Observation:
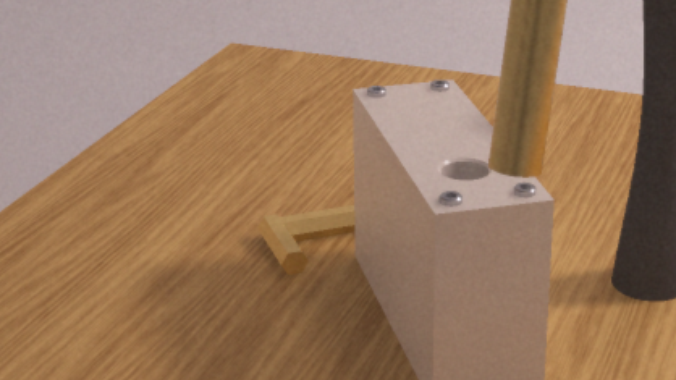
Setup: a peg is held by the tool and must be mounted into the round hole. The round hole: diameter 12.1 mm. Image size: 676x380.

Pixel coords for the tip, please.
[514, 168]
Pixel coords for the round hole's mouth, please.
[464, 168]
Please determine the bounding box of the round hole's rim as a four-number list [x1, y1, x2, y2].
[440, 159, 489, 179]
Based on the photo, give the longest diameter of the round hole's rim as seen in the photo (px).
48 px
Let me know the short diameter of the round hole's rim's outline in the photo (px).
20 px
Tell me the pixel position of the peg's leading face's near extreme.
[515, 176]
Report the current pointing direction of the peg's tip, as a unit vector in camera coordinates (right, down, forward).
[-0.12, 0.94, 0.32]
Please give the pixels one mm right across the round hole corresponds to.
4.0
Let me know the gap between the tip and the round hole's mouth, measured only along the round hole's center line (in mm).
19 mm
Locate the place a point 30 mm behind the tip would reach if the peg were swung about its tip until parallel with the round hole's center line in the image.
[520, 37]
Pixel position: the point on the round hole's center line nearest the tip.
[466, 98]
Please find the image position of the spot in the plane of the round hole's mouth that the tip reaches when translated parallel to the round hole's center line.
[511, 245]
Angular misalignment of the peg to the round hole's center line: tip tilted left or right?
Left
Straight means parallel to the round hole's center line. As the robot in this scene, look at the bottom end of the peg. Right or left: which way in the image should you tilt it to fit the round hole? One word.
right
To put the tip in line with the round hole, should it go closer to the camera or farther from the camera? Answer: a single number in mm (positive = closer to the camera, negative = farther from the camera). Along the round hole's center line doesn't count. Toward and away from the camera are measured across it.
-40
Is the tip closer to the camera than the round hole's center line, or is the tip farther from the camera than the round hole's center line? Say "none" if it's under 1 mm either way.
Closer
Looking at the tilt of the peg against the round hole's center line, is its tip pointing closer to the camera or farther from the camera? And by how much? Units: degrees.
Closer, 7.2°
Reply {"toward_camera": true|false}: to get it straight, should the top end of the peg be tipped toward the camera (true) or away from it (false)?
{"toward_camera": true}
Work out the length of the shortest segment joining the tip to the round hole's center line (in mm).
42 mm
